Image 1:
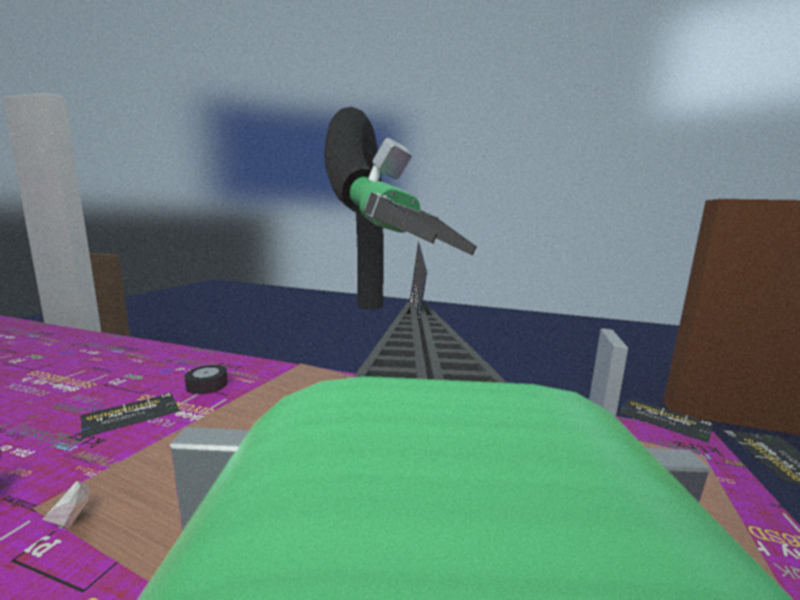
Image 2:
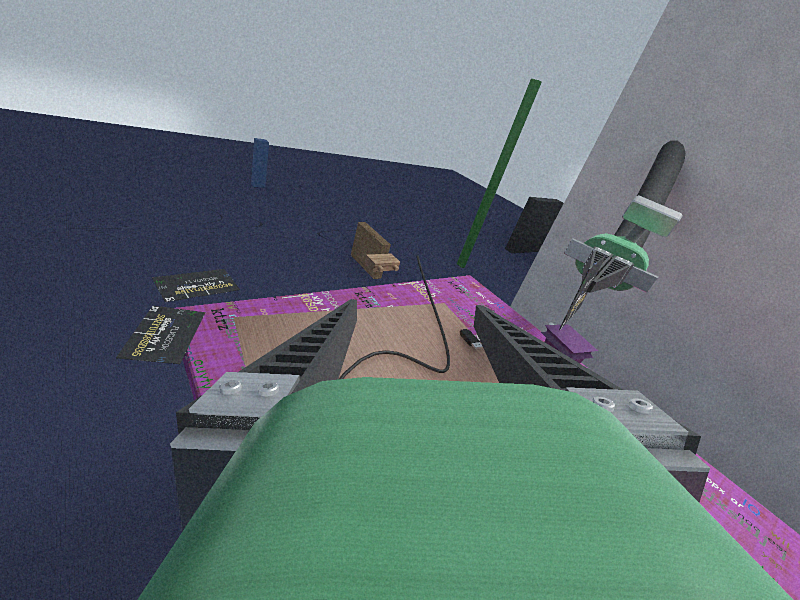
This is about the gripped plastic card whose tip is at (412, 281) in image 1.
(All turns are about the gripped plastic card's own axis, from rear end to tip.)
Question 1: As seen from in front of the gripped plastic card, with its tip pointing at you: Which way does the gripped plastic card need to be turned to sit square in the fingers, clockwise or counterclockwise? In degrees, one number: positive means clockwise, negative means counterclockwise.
5
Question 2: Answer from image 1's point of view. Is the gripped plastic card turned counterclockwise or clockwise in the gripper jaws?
clockwise
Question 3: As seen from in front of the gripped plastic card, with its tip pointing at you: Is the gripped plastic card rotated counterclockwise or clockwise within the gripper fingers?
counterclockwise
